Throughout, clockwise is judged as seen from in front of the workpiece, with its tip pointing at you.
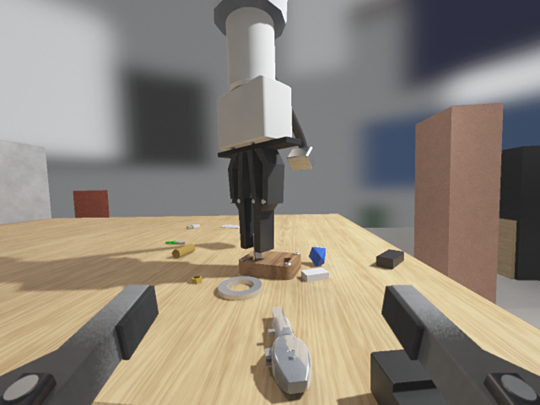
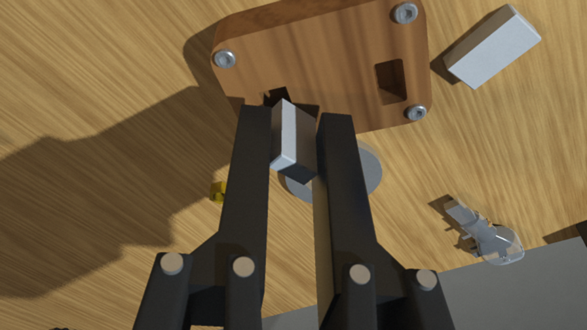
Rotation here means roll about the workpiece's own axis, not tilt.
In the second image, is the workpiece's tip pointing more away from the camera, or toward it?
away

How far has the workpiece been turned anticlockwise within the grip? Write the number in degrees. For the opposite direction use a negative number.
31
